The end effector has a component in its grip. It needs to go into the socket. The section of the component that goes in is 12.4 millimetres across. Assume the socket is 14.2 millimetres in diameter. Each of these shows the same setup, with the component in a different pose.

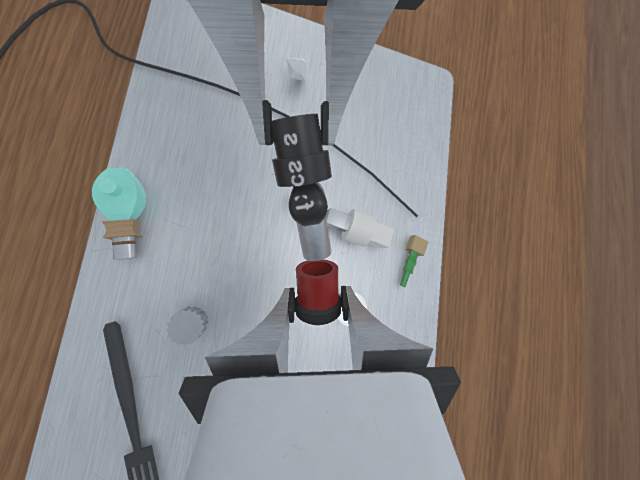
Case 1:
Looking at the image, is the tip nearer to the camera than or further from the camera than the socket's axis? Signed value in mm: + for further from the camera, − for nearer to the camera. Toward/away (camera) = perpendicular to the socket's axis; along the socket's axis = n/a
-5
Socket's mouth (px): (317, 268)
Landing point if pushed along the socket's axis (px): (318, 273)
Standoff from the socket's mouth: 9 mm

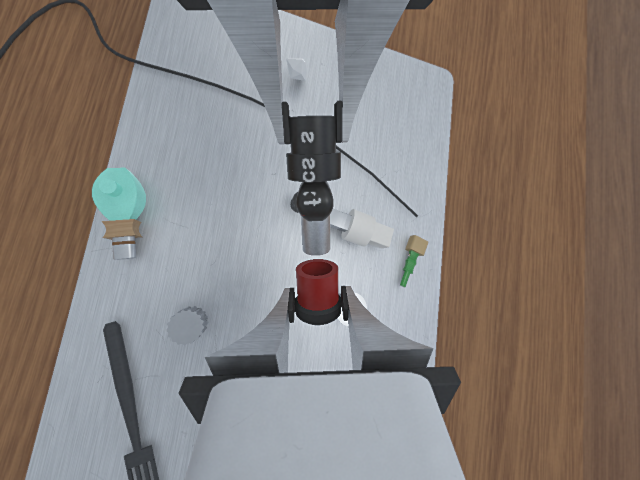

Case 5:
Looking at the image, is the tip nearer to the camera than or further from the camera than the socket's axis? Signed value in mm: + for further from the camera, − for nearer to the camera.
0
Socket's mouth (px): (317, 268)
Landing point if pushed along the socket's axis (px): (317, 268)
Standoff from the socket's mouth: 9 mm

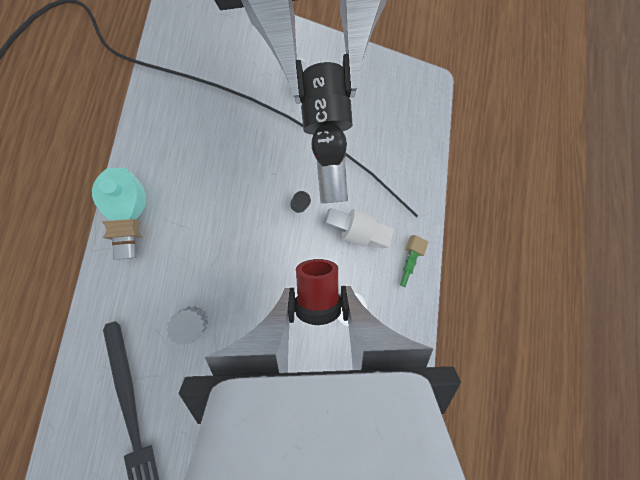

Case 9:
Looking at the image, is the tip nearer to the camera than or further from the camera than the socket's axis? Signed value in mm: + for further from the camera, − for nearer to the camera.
8
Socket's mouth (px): (317, 268)
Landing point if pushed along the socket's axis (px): (334, 260)
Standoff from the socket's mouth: 28 mm

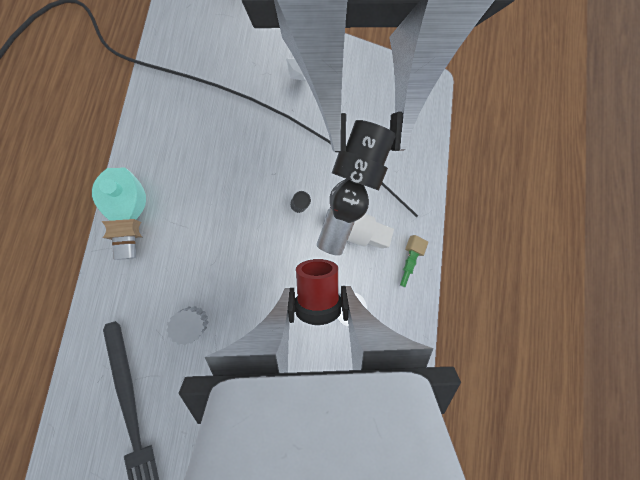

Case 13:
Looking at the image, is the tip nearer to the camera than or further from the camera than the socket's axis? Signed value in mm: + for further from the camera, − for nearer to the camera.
1
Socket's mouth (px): (317, 268)
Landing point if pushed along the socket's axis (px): (329, 266)
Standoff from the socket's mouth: 9 mm

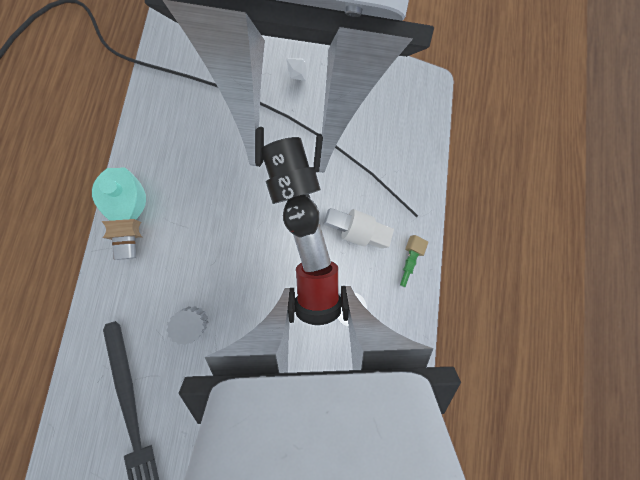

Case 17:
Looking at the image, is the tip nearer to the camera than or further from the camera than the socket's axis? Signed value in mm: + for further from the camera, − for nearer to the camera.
-4
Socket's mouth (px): (317, 268)
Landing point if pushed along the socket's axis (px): (317, 271)
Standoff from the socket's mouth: 3 mm

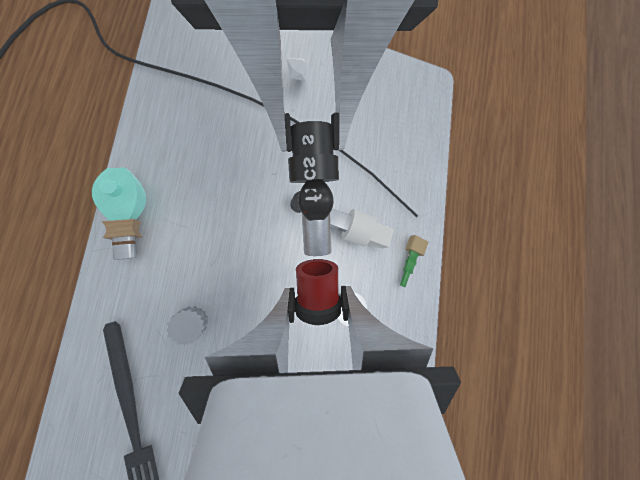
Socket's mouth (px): (317, 268)
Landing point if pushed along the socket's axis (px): (318, 268)
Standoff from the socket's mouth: 7 mm

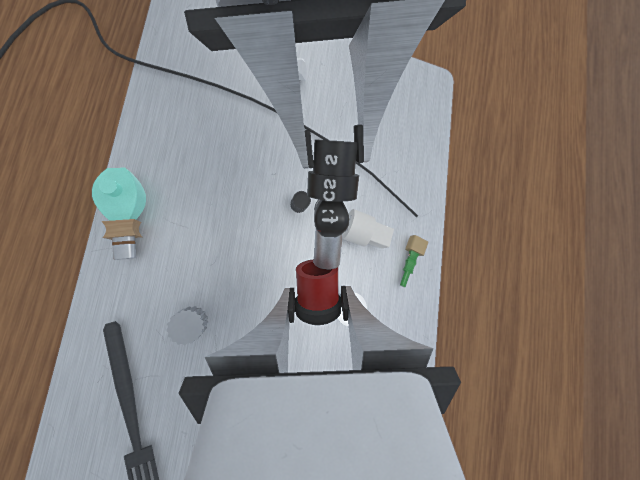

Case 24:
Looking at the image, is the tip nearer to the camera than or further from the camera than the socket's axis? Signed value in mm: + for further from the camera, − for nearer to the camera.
3
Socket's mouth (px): (317, 268)
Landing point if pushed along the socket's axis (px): (326, 265)
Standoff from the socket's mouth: 1 mm

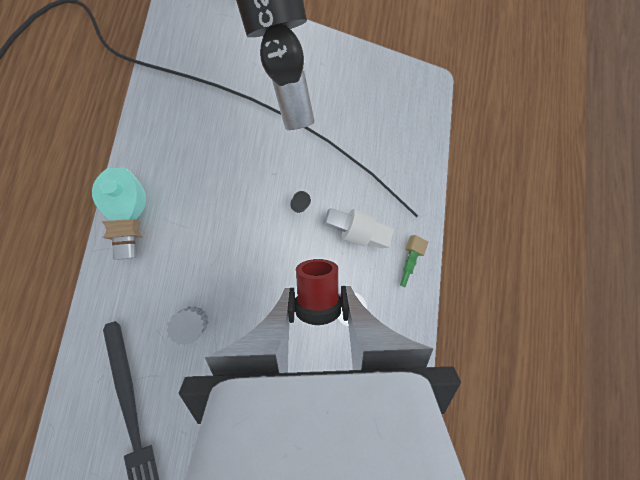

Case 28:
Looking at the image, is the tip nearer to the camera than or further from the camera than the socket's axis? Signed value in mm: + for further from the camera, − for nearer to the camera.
9
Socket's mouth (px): (317, 268)
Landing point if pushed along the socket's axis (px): (306, 259)
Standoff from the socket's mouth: 60 mm
